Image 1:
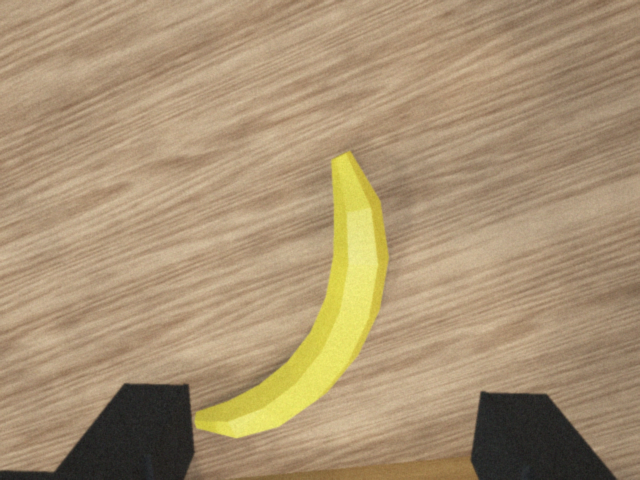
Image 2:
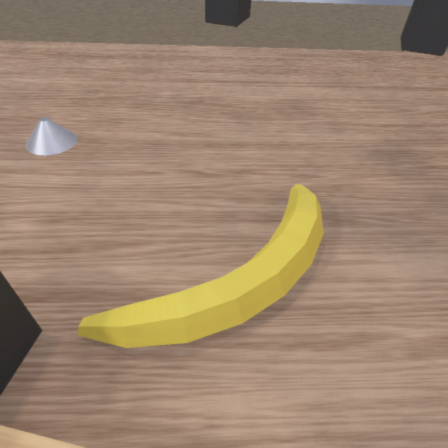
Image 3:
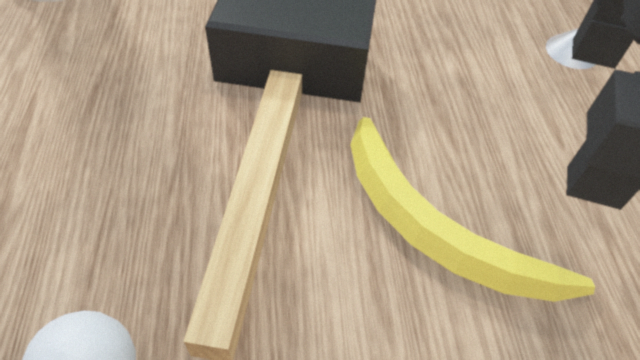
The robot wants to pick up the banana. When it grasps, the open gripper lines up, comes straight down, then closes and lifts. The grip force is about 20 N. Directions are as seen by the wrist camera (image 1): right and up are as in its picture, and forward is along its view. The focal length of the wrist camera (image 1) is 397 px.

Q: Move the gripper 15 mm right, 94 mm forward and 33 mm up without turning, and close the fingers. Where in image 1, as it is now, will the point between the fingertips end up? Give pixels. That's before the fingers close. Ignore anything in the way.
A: (358, 257)

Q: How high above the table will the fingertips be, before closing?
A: 22 mm

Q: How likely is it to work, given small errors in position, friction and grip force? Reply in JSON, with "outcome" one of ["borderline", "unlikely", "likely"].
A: {"outcome": "borderline"}
